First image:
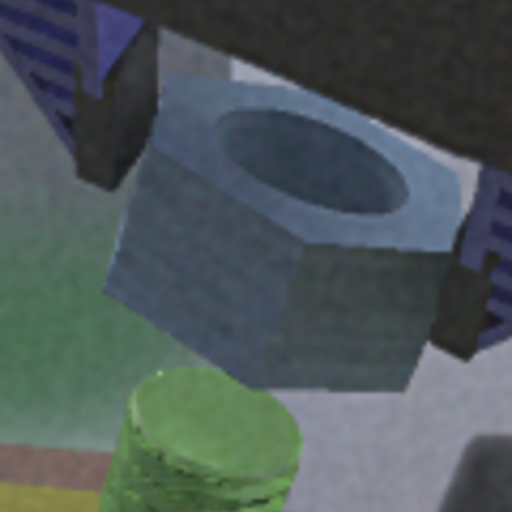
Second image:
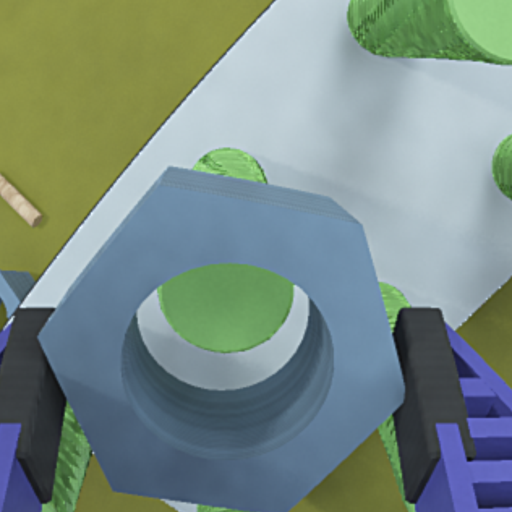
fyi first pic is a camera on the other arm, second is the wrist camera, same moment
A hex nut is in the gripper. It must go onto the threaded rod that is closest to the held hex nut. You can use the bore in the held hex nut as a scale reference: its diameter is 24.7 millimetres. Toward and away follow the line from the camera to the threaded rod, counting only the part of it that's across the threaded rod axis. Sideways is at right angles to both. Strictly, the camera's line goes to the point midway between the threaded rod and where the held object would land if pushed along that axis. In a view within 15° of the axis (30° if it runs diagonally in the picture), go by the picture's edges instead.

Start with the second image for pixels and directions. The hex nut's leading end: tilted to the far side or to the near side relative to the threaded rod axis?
far side

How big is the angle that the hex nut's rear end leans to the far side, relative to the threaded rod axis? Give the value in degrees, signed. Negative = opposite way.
-4

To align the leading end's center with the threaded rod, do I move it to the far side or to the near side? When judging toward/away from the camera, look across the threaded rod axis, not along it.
far side

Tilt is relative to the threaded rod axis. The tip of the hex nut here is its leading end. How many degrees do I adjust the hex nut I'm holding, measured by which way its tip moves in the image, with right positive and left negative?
2°

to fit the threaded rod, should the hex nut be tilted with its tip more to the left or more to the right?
right

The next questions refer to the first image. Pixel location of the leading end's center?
[260, 299]

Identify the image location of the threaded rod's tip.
[218, 418]

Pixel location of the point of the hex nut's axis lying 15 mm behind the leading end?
[298, 197]

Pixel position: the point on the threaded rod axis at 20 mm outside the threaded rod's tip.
[259, 289]

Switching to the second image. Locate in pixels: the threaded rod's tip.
[226, 292]

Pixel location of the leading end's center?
[223, 311]

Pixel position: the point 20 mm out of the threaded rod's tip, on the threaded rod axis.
[225, 341]

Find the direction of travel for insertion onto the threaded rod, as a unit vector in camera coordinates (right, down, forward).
[0.00, -0.48, 0.88]

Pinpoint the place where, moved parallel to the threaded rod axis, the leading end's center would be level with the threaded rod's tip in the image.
[223, 274]

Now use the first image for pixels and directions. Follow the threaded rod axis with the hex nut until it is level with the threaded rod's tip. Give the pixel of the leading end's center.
[226, 405]

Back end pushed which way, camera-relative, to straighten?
Toward the camera.

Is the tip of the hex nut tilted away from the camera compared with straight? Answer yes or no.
no
